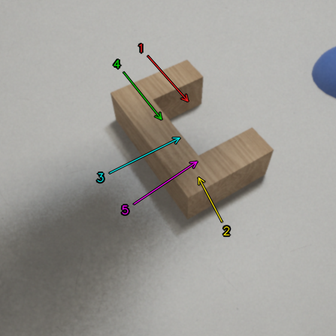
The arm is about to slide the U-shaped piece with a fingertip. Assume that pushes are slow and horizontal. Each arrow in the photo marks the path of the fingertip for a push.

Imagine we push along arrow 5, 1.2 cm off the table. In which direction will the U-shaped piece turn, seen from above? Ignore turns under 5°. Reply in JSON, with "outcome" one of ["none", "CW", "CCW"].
{"outcome": "CCW"}
